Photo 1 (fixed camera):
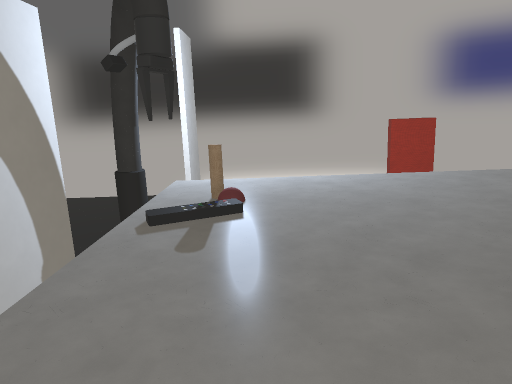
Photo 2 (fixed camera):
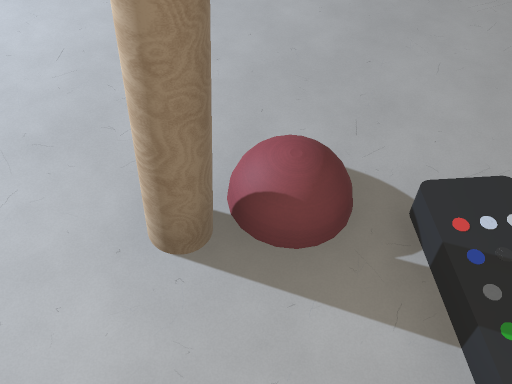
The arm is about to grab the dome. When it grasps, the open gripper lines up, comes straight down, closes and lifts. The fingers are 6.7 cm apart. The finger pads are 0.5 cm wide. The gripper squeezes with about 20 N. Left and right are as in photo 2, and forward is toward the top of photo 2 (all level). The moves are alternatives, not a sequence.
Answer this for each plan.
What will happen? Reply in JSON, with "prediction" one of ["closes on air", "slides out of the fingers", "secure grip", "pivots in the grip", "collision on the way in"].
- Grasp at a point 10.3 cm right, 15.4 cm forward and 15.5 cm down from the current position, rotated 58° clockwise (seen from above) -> {"prediction": "collision on the way in"}
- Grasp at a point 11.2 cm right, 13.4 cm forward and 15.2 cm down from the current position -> {"prediction": "slides out of the fingers"}
